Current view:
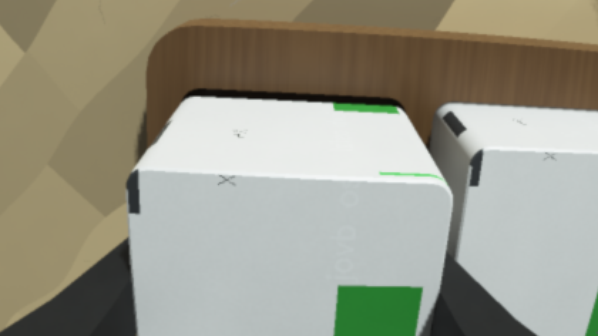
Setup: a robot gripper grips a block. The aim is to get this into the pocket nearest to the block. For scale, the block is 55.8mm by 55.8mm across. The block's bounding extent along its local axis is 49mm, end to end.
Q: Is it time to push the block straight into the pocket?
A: Yes. It's lined up and straight, so push it straight in.
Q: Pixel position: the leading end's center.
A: (288, 208)
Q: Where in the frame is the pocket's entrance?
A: (289, 198)
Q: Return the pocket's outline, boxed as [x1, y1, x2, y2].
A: [180, 87, 408, 295]
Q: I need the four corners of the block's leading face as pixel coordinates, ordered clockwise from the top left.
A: (178, 95), (409, 106), (386, 303), (182, 294)
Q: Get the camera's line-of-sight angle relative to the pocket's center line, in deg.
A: 23°
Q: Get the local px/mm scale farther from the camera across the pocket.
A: 3.5
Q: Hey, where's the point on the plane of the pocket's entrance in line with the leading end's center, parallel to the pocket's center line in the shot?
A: (289, 197)
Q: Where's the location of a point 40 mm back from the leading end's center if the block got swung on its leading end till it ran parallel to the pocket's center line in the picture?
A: (284, 290)
